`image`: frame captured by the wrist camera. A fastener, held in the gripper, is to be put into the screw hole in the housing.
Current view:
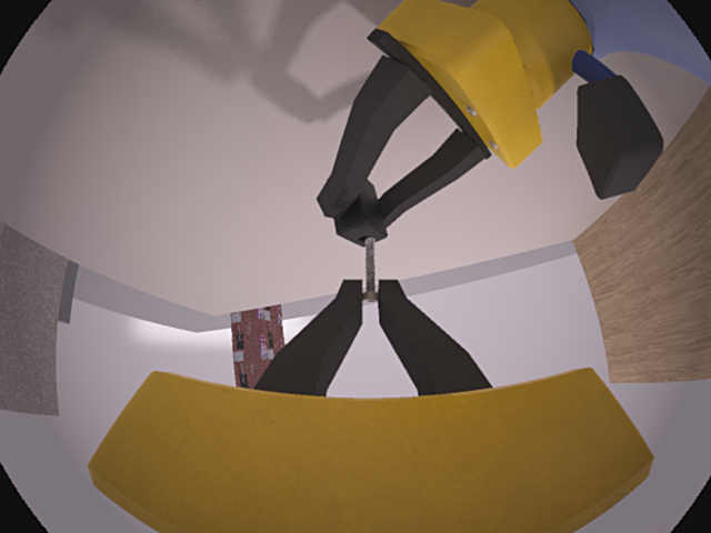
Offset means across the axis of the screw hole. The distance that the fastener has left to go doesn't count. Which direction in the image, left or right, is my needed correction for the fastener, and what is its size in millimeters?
Left, 3.1 mm

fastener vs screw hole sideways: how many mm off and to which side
3.1 mm, right

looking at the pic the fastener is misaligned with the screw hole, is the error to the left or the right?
to the right

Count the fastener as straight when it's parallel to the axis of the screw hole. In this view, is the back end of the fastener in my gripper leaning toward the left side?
Yes

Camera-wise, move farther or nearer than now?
Farther

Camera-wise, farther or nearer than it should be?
Nearer
